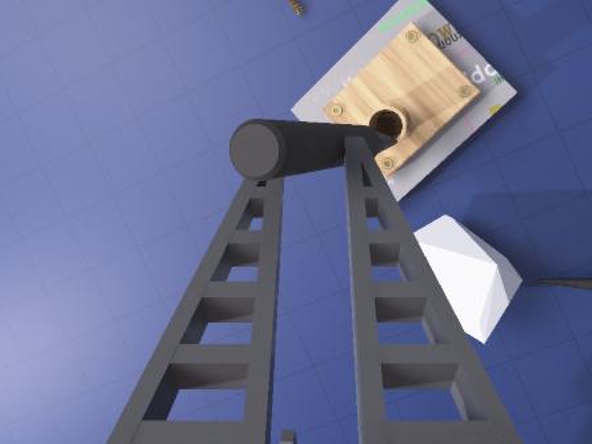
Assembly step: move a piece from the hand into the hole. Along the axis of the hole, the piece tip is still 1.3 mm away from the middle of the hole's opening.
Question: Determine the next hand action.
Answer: Swing the piece's tail end 9.9 degrees to the right and 2.2 degrees toward the bottom of the picture, pivoting on its tip. Move the piece 4.0 mm to the left and 6.1 mm toward the top of the picture. Then push it straight in.
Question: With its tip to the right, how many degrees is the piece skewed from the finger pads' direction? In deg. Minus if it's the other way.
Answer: 19.7
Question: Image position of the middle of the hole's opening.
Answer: (385, 126)
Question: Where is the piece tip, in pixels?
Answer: (395, 141)
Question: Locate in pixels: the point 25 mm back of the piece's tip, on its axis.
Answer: (381, 142)
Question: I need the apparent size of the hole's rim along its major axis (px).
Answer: 34 px
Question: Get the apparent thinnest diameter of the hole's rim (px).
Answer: 33 px
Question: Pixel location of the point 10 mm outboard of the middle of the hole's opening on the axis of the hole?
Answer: (384, 126)
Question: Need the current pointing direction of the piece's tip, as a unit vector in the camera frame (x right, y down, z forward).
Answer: [0.34, -0.06, 0.94]
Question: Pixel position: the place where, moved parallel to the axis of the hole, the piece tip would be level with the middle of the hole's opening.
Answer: (395, 141)
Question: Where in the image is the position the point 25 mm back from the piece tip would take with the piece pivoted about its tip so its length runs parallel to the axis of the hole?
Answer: (393, 145)
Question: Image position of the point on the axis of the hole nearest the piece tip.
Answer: (385, 126)
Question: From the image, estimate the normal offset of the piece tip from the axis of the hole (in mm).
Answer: 7.3 mm
